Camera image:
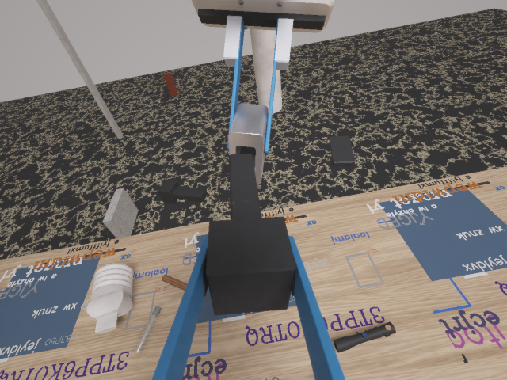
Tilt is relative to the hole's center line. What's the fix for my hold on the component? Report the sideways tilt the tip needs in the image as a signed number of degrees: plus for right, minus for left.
10°

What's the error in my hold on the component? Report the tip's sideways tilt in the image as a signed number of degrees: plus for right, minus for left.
-10°

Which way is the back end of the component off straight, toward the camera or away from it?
Toward the camera, by 10°.

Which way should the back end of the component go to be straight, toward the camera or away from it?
Away from the camera, by 10°.

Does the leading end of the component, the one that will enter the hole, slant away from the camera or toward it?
away

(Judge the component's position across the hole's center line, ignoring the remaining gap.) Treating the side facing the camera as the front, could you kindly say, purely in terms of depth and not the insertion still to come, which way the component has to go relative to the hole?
Toward the back
